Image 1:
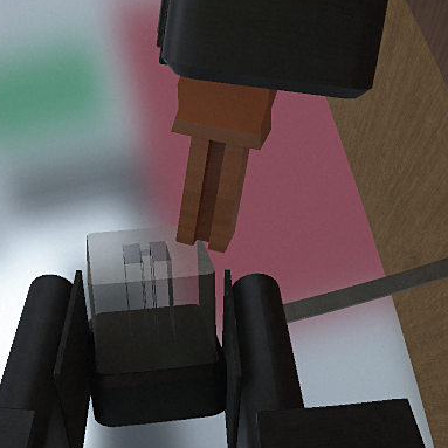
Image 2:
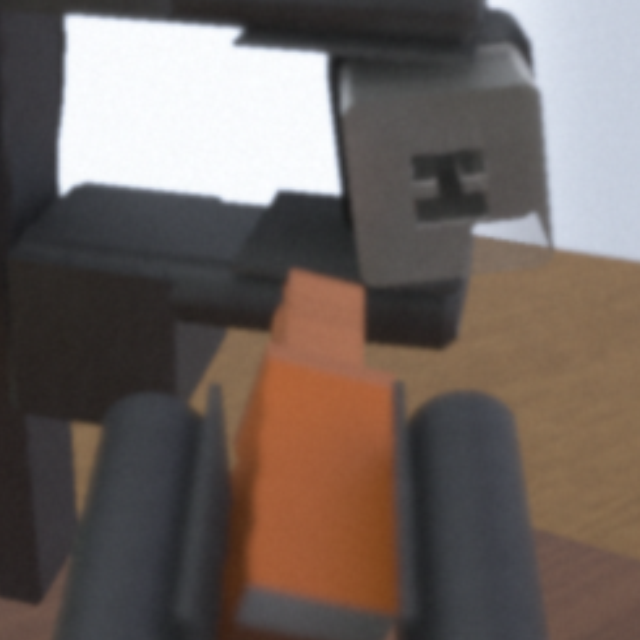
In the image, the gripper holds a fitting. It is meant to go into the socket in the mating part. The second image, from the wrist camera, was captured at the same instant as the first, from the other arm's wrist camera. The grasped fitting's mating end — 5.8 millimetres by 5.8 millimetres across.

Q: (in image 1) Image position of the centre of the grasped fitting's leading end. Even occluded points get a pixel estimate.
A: (205, 238)
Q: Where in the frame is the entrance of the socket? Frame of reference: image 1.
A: (146, 252)
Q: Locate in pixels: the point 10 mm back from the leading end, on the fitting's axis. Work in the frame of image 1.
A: (219, 159)
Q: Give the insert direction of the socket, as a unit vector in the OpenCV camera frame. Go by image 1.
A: [0.04, 0.98, 0.20]
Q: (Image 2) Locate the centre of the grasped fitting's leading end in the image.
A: (317, 305)
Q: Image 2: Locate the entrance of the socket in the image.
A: (450, 187)
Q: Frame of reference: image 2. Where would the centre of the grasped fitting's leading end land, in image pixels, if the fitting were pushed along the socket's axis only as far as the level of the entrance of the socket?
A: (317, 272)
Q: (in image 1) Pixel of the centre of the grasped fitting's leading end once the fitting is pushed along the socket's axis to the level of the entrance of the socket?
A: (207, 288)
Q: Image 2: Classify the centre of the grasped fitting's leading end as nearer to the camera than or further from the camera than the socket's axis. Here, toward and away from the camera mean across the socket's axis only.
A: further
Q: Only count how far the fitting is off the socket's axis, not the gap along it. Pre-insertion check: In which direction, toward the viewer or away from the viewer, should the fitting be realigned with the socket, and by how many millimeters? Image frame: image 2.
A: Toward the viewer, 6 mm
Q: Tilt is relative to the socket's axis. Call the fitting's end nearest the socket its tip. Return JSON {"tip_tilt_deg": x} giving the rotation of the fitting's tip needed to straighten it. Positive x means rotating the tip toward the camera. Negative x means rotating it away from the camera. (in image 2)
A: {"tip_tilt_deg": -10.1}
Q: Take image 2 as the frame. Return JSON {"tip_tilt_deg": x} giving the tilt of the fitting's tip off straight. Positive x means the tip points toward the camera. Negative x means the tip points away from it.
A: {"tip_tilt_deg": 10.1}
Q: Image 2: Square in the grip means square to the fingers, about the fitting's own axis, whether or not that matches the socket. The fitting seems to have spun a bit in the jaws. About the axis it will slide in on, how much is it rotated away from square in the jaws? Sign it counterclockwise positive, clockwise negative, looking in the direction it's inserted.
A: -18.8°
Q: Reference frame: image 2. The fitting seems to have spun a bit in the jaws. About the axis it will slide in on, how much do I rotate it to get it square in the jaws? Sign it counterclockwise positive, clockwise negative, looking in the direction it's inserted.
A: 18.8°
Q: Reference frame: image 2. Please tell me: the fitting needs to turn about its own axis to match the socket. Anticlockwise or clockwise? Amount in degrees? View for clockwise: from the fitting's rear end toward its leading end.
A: 23.7 degrees anticlockwise
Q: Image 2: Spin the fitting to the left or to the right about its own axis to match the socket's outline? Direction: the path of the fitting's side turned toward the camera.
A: left
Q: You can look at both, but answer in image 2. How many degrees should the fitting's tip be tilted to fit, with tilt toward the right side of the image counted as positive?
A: -2.1°
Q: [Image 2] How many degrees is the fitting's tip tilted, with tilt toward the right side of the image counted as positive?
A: 2.1°
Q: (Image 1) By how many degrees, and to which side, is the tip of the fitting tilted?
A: 10.2° to the left
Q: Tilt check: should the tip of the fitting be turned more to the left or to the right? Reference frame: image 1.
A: right
